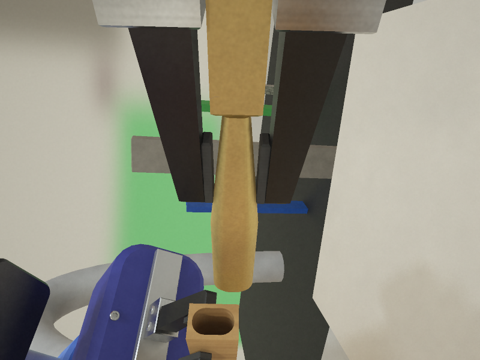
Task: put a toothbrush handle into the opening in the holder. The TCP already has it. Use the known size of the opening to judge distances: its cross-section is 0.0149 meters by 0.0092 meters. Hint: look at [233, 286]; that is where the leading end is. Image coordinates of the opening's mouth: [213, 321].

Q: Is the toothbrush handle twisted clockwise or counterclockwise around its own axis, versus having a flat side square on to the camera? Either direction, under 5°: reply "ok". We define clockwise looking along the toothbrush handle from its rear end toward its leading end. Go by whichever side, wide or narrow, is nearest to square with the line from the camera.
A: ok
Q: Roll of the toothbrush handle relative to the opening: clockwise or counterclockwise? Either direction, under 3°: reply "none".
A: none
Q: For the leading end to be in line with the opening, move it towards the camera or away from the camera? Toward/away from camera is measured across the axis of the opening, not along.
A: Towards
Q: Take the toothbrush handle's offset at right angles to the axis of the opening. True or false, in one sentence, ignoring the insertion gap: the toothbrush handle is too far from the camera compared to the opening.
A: True, it is too far from the camera.
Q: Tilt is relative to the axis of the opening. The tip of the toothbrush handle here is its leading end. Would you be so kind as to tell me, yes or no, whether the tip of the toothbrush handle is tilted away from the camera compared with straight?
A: No
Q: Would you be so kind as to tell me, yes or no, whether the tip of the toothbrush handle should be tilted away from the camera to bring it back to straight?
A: Yes
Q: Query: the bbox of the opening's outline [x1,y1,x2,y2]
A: [192, 307, 234, 334]
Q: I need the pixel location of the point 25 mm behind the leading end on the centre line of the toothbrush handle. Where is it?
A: [233, 245]
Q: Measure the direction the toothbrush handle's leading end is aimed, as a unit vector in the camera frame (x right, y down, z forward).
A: [-0.02, 0.72, 0.69]
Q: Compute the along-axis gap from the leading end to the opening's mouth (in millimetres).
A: 5
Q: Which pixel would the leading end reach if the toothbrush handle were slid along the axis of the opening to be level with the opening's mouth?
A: [232, 291]
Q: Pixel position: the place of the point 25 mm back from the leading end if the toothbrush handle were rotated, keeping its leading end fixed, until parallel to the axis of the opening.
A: [234, 251]
